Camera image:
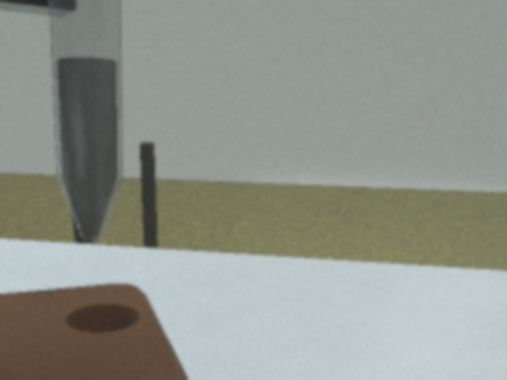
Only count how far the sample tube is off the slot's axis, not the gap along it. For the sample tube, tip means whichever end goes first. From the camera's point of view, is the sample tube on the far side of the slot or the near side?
The far side

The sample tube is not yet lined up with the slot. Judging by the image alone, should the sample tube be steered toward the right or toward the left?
Toward the right

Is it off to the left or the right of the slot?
left

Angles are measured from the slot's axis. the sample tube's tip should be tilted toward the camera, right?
no

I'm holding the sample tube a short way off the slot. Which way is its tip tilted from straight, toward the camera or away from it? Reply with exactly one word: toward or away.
toward

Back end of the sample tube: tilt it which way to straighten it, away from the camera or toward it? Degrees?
Toward the camera, 10°

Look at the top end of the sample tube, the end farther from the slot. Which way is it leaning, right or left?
Right
